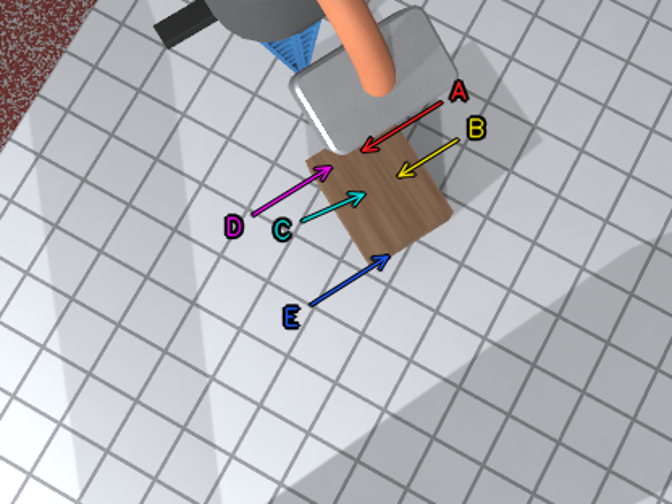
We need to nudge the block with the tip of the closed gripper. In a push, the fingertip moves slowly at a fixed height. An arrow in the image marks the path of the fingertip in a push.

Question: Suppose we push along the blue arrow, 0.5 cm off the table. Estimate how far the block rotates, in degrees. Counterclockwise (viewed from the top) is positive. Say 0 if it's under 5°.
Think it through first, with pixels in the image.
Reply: The push goes from (311, 304) to (387, 256).
In the image, it goes mostly right.
The center of mass is at (379, 191).
The push's line passes below the center of mass.
Pushing right, below the center of mass, turns it counterclockwise.
Answer: 19
